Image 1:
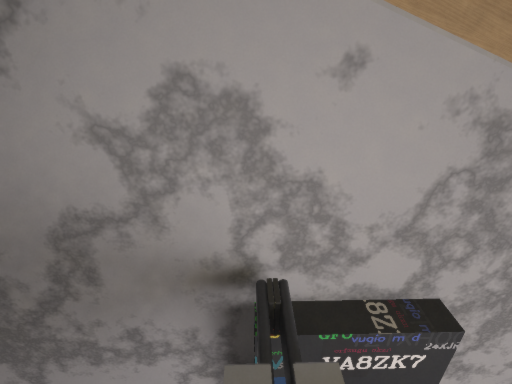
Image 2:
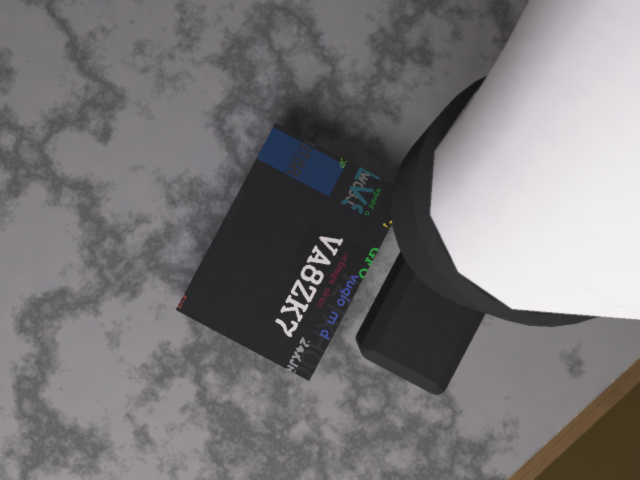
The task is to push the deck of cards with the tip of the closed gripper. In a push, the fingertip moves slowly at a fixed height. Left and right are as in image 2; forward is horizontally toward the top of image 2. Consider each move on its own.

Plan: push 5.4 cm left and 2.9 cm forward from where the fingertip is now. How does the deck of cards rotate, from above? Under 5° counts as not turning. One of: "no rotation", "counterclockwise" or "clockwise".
counterclockwise

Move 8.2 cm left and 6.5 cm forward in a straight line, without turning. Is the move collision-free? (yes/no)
no

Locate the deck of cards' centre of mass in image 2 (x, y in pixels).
(293, 251)
